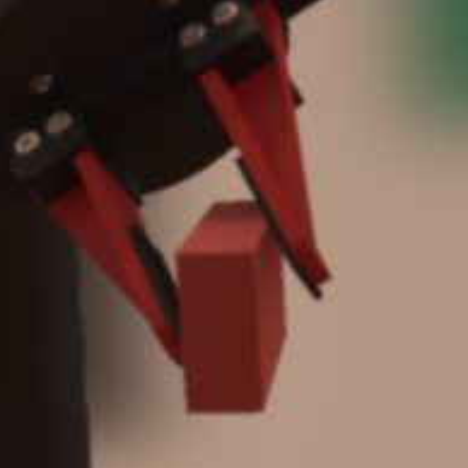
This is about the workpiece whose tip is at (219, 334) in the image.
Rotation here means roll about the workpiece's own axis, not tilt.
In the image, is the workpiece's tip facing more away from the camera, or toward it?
Toward
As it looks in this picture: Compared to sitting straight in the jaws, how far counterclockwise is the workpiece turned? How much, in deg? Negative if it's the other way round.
-28.7
